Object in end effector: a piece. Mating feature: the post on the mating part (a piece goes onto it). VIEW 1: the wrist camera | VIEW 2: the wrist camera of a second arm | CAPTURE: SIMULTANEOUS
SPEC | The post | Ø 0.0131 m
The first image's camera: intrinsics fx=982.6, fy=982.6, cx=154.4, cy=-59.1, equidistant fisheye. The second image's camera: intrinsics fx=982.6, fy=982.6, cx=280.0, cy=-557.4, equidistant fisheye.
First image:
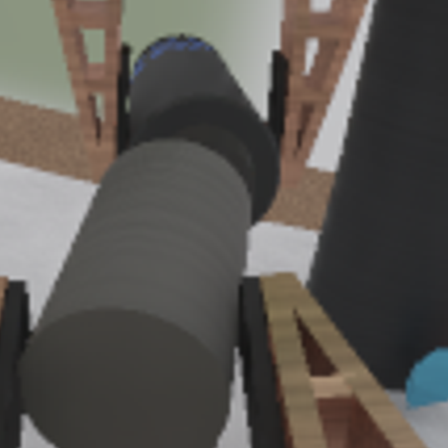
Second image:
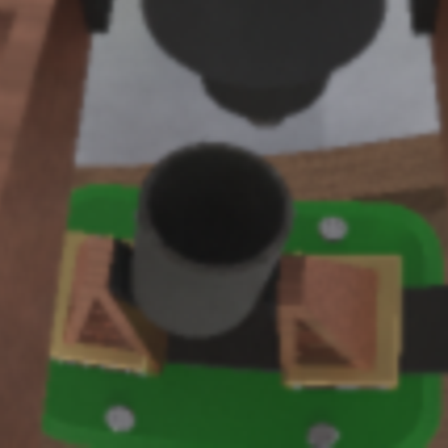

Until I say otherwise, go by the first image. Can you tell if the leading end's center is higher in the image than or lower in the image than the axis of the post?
Higher
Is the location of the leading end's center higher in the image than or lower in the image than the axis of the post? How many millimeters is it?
Higher, 3.1 mm
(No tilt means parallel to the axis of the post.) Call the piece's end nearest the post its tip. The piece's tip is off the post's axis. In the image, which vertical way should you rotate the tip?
Down
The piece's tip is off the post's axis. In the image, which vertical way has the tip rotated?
Up
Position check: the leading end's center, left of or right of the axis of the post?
Left
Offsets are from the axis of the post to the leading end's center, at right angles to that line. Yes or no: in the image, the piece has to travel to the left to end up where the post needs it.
No
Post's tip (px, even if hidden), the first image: (211, 205)
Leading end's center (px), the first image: (173, 210)
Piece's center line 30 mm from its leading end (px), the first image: (124, 387)
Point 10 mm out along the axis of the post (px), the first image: (218, 229)
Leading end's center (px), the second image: (216, 206)
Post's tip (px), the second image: (265, 113)
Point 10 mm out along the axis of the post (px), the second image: (266, 169)
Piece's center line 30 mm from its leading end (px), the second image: (195, 280)
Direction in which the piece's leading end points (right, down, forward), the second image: [0.14, -0.90, -0.42]
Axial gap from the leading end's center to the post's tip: 13.2 mm
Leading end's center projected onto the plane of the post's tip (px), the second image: (210, 135)
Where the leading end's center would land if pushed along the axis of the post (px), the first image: (169, 179)
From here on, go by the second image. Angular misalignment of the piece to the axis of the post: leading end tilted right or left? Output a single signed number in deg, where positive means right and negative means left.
7
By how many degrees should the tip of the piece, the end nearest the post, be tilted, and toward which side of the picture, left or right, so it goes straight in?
7° to the left
